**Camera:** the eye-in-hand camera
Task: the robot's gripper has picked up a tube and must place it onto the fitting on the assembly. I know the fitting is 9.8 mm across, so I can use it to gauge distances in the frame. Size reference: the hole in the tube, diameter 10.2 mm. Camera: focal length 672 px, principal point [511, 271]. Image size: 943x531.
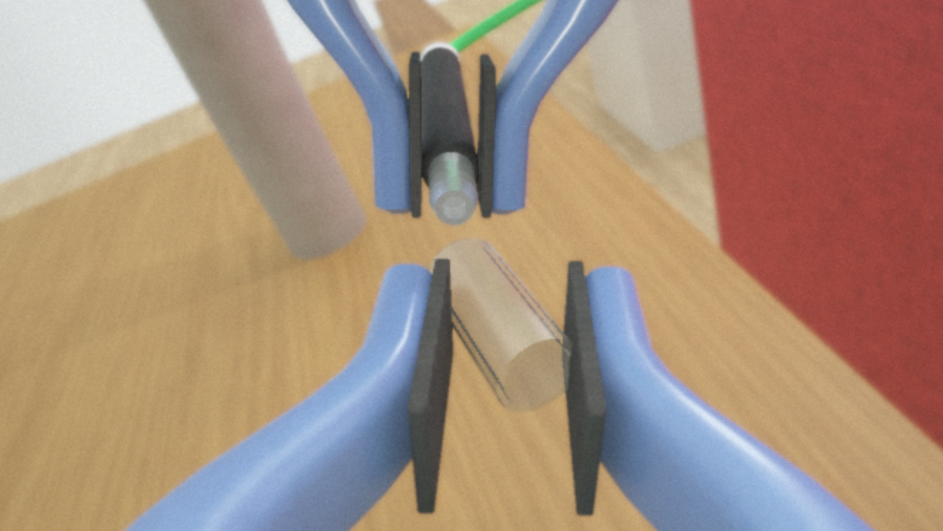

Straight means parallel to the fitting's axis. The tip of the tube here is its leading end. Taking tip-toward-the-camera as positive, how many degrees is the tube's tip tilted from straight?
2.7 degrees
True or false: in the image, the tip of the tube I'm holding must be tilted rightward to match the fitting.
True
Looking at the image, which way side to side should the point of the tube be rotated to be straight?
Right
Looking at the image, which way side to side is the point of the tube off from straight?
Left
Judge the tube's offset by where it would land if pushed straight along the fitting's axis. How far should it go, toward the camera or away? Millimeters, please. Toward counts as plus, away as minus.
-1.7 mm
